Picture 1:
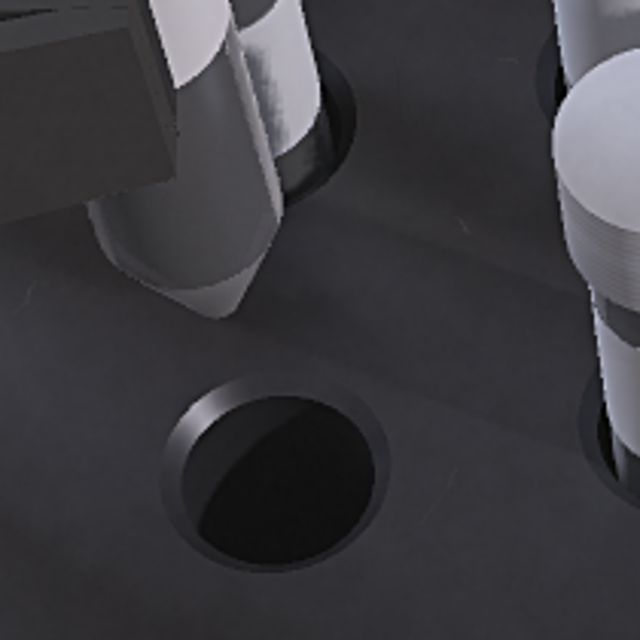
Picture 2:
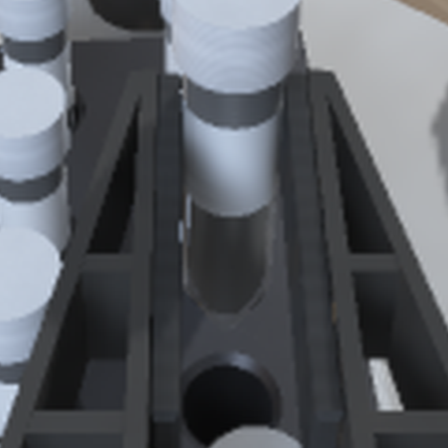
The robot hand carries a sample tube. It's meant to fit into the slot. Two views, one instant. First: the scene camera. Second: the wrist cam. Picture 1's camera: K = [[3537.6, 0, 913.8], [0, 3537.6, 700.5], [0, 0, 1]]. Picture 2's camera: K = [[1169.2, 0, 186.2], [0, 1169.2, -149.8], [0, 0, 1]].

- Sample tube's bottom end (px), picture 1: (217, 298)
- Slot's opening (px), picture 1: (275, 470)
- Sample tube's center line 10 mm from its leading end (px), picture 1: (182, 192)
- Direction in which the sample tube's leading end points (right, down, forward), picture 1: [-0.01, 0.42, 0.91]
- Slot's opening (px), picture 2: (227, 402)
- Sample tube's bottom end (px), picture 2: (224, 320)
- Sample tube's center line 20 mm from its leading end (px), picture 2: (229, 205)
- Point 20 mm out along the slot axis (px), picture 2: (231, 303)
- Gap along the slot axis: 17.3 mm
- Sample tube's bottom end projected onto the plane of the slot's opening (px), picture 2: (222, 405)
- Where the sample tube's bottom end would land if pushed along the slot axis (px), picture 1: (269, 460)
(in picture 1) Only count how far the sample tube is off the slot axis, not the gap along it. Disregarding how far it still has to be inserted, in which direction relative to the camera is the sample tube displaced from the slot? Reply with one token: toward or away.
away
